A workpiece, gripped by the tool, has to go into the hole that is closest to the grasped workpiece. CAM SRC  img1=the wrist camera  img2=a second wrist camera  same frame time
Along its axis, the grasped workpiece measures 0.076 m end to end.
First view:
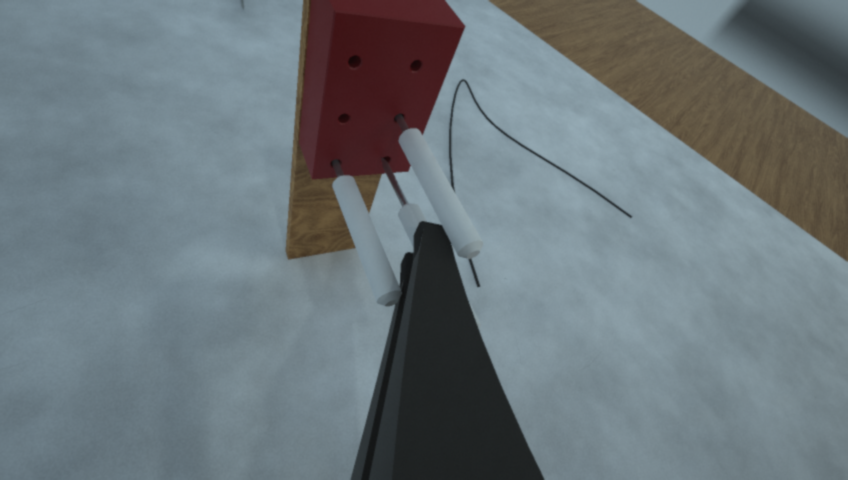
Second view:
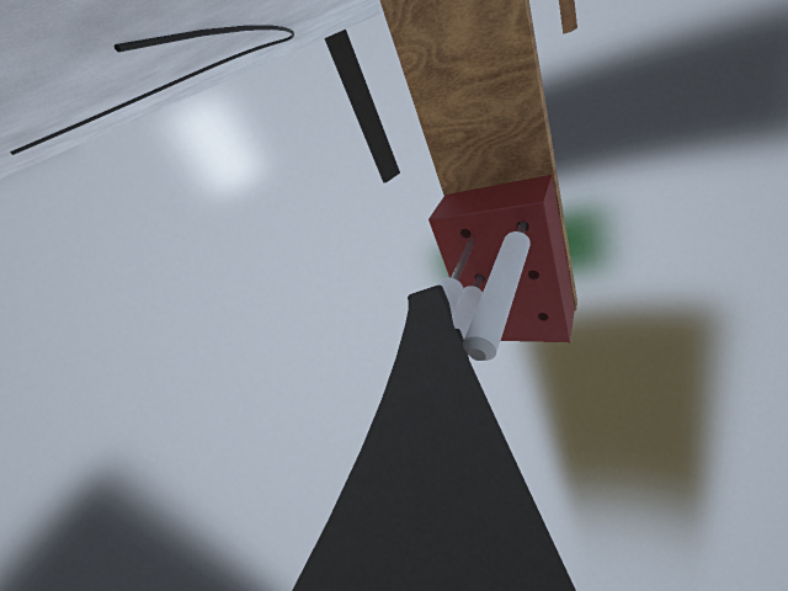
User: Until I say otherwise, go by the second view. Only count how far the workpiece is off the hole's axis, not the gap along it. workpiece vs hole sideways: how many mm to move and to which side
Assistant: 3.1 mm, left

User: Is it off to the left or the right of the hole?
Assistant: right

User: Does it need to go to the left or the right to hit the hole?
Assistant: left
